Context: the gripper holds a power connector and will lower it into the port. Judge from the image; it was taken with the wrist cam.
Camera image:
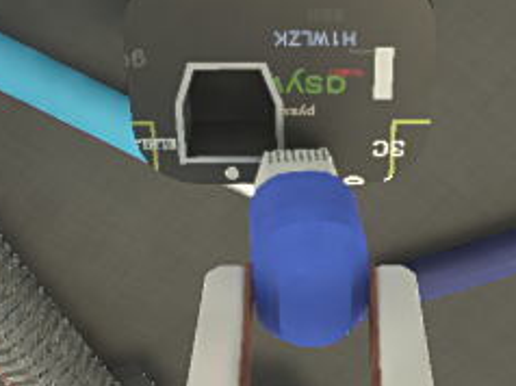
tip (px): (296, 192)
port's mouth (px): (229, 114)
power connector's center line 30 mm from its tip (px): (315, 308)
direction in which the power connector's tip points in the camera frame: [-0.09, -0.59, 0.81]
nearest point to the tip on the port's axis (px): (227, 126)
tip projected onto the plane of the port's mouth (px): (297, 179)
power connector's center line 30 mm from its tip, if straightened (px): (294, 330)
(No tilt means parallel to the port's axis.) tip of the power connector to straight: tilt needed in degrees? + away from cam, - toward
-7.1°
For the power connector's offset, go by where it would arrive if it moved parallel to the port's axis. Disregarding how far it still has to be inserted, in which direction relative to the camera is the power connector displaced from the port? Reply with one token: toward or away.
away
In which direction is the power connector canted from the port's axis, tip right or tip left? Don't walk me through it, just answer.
left
